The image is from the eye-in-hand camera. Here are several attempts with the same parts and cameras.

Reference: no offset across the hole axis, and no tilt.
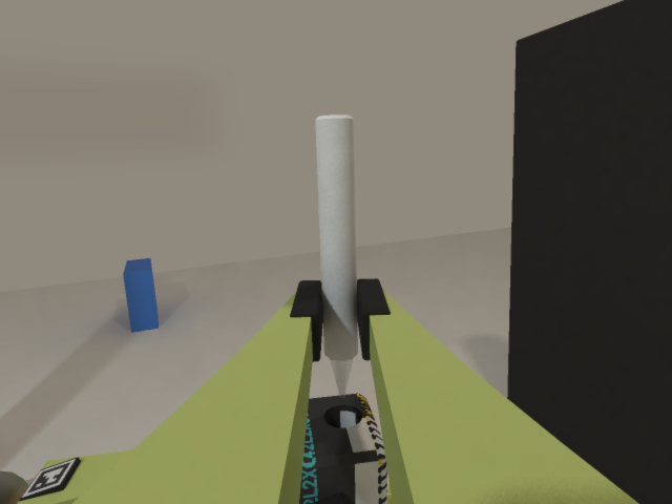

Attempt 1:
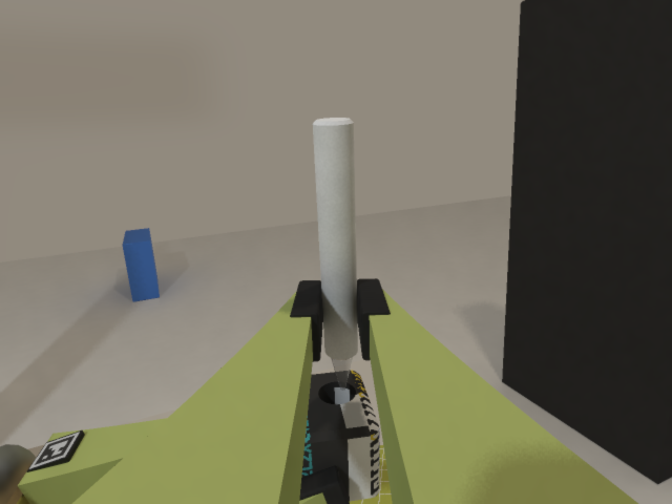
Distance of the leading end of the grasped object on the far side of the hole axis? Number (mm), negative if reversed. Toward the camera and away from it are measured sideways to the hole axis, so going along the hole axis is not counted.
-0.2

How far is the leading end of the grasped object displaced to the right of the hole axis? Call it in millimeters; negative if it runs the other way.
+2.1
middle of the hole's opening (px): [337, 392]
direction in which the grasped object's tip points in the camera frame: [0.04, 0.92, 0.38]
